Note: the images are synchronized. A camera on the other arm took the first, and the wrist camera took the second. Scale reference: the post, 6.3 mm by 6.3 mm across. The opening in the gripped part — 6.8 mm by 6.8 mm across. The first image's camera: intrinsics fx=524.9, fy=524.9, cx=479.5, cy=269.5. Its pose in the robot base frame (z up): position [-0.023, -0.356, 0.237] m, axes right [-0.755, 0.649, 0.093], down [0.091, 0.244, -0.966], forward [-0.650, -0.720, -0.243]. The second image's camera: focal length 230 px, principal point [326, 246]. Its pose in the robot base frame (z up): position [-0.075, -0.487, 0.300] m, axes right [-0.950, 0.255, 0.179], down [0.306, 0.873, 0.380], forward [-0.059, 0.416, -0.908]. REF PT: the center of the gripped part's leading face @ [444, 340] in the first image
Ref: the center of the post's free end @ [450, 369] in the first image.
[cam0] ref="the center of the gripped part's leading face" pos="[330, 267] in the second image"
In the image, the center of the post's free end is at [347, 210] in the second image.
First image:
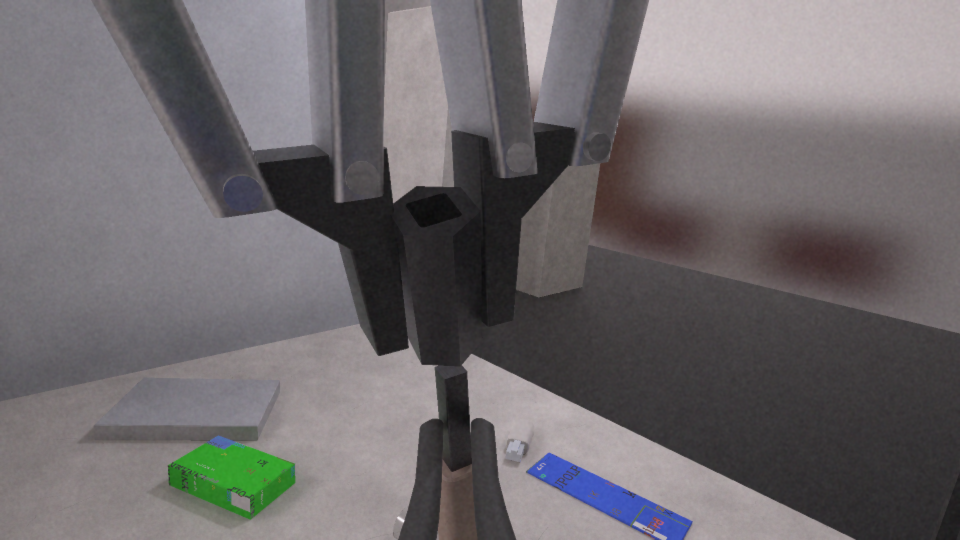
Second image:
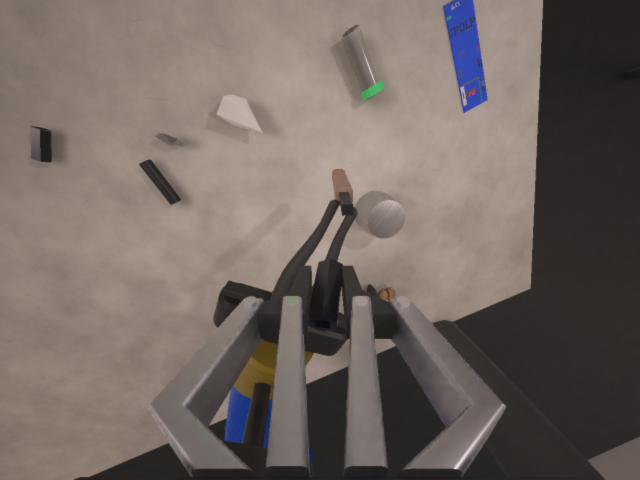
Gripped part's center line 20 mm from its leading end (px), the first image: [438, 261]
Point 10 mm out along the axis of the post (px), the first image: [448, 333]
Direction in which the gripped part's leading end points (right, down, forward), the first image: [0.01, 0.73, 0.68]
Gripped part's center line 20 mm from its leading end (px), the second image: [325, 301]
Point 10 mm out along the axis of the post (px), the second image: [349, 216]
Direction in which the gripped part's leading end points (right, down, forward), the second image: [0.13, -0.71, 0.69]
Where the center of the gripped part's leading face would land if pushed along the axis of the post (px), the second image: [330, 247]
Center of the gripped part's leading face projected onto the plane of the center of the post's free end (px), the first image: [451, 435]
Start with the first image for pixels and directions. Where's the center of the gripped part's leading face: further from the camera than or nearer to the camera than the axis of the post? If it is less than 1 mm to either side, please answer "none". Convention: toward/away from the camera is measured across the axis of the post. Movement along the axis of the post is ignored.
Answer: Nearer
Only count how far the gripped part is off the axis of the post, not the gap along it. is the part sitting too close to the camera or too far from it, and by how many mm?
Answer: too close to the camera, 25 mm
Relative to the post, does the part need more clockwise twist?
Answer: No.
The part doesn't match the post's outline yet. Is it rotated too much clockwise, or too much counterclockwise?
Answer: It's rotated too much clockwise.
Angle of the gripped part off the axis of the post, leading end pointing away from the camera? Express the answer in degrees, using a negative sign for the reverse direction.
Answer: 21
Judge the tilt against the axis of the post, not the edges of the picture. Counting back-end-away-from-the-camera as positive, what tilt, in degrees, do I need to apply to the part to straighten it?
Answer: 21 degrees
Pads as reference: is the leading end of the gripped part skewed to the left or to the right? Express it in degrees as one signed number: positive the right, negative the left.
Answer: 8
